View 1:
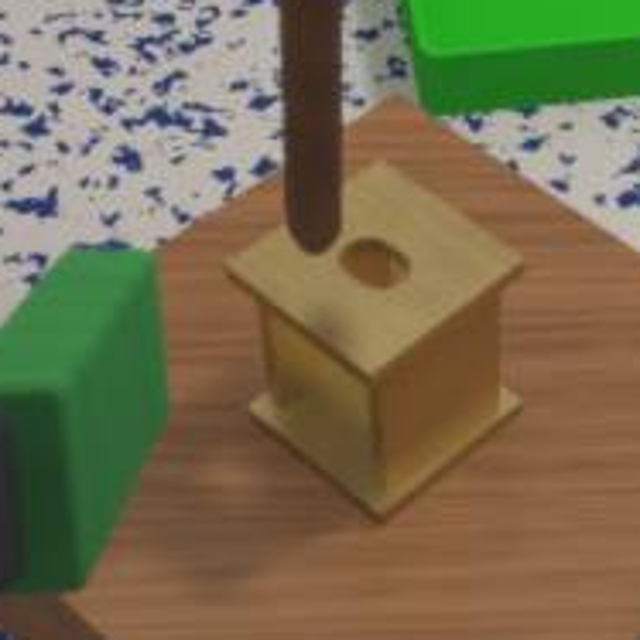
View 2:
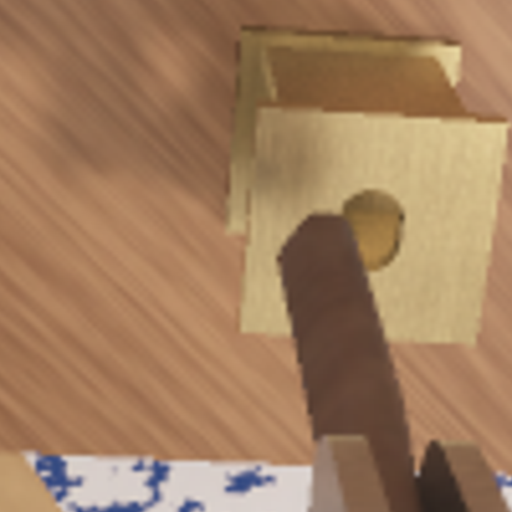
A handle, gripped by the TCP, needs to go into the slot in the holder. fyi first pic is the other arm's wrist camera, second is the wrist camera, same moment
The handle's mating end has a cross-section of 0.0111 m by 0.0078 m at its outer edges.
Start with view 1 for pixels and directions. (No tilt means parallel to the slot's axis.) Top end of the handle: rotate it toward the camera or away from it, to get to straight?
Away

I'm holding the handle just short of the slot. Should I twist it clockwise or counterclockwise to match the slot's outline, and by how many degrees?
Counterclockwise, 32.0 degrees.

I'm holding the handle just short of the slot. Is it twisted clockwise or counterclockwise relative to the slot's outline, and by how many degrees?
Clockwise, 32.0 degrees.

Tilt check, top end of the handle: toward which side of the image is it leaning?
Right

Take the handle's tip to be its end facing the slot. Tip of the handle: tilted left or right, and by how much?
Left by 3.5°

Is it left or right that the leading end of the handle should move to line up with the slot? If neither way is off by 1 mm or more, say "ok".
right

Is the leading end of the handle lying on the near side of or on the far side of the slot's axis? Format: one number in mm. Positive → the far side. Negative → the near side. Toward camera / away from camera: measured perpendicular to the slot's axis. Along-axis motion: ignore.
-3.4

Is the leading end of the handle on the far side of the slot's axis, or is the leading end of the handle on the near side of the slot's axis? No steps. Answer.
near side

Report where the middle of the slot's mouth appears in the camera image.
(374, 263)

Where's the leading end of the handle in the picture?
(313, 238)

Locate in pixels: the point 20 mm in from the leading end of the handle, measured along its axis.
(312, 142)

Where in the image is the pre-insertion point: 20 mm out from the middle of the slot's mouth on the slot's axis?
(368, 168)

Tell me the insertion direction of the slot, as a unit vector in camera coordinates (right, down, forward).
[-0.02, 0.68, 0.73]

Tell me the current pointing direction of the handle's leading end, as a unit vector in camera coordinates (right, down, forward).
[-0.09, 0.66, 0.75]

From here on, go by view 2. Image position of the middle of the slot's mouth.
(369, 231)

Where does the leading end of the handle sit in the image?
(312, 235)

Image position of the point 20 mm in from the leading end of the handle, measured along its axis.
(332, 312)

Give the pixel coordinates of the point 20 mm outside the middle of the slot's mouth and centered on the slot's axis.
(390, 294)

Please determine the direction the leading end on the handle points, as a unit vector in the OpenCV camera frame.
[0.00, -0.55, 0.84]

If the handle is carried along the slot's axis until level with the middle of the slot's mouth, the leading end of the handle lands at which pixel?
(305, 206)

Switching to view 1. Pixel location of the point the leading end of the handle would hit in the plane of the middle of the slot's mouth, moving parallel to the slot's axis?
(318, 283)

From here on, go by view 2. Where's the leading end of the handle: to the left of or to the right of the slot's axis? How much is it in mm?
7.4 mm left
